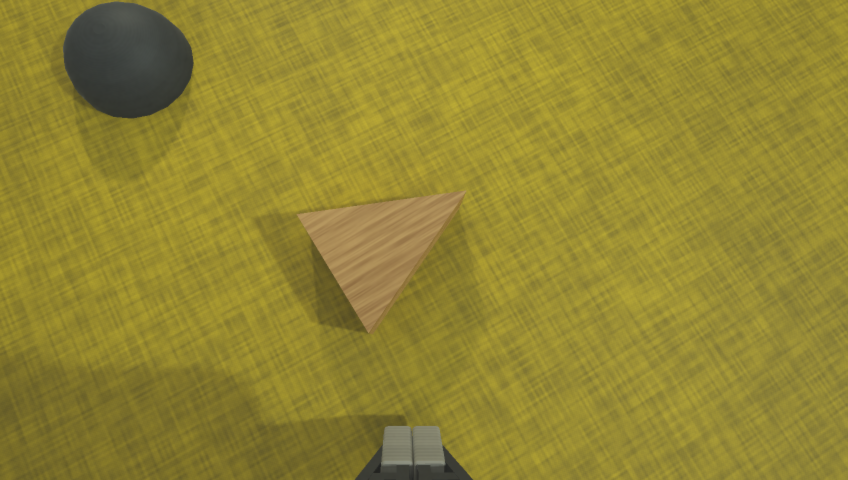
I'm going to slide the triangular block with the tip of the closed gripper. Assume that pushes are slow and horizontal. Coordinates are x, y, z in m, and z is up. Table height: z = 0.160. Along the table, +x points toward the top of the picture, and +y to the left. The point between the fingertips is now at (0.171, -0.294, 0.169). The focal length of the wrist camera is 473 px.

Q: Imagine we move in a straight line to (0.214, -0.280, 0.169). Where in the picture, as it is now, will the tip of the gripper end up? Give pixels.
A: (370, 308)

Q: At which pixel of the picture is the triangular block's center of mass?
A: (379, 250)

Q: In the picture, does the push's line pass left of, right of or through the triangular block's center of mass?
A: Left of it

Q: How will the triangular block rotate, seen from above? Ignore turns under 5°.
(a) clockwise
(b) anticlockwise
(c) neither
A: a
